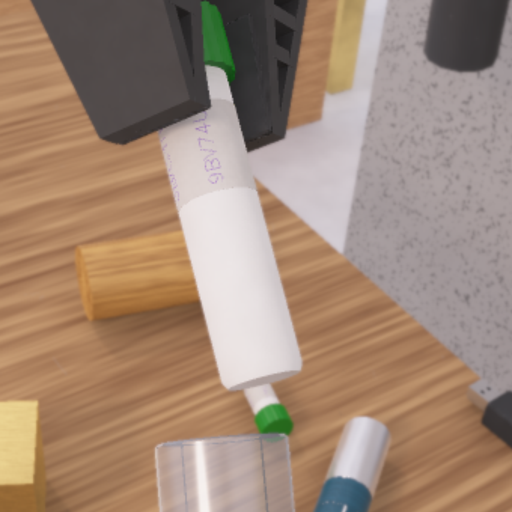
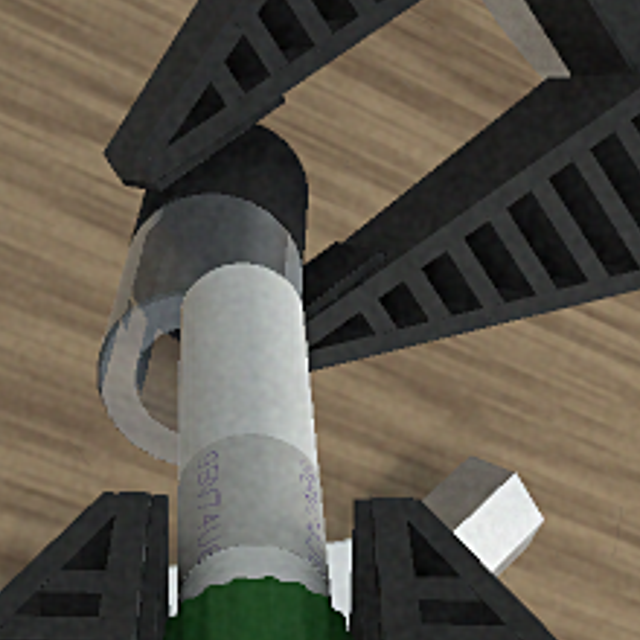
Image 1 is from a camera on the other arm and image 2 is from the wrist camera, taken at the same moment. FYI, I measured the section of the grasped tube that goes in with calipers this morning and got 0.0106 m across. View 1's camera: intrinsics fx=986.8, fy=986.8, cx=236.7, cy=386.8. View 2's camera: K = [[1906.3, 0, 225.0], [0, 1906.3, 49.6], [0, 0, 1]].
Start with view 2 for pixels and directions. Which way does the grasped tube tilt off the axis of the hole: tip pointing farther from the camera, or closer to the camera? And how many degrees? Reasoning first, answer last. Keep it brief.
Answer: Tip at (241, 310)
30 mm back along its center line: (251, 546)
If it were straight, that would be at (215, 497)
The difference has a component of 45.8 px farther from the camera
At about 12.21 px/mm, that's 45.8 / 12.21 = 3.8 mm
Its rear end leans asin(3.8 / 30) = 7° that way, so its tip points closer to the camera
=> closer, 7°
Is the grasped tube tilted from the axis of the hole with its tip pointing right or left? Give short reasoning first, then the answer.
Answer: Tip at (241, 310)
30 mm back along its center line: (251, 546)
If it were straight, that would be at (215, 497)
The difference has a component of 43.4 px right
At about 14.05 px/mm, that's 43.4 / 14.05 = 3.1 mm
Its rear end leans asin(3.1 / 30) = 6° that way, so its tip points left
=> left
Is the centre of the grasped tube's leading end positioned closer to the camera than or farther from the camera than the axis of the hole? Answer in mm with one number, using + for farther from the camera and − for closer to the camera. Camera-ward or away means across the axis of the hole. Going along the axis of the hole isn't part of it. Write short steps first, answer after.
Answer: View 2: tip at (241, 310), hole at (195, 381)
View 1: tip at (264, 380), hole at (221, 440)
Let g be the gap along the axis, d the offset away from view 2's camera, and s the offset to the right in view 2
s ≈ 3.0 mm
In view 2 it looks -6.6 mm out along the axis: 0.48 g + 0.88 d - 0.02 s = -6.6
In view 1 it looks 7.1 mm out along the axis: 1.0 g - 0.04 d + 0.04 s = 7.1
Solving: g = 6.5 mm, d = -11.0 mm
=> -11.0
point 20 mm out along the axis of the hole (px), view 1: (208, 295)
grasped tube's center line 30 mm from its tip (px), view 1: (206, 159)
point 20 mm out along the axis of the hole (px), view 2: (174, 499)
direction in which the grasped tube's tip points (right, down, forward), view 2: [-0.02, -0.44, 0.90]
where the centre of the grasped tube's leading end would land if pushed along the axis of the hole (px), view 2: (245, 277)
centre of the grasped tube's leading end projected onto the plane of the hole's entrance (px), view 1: (268, 431)
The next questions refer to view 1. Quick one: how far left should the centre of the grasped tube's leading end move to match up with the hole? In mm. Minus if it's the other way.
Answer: 6.3
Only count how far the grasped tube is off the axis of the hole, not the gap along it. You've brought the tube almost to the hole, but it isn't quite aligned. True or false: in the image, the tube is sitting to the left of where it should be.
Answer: False
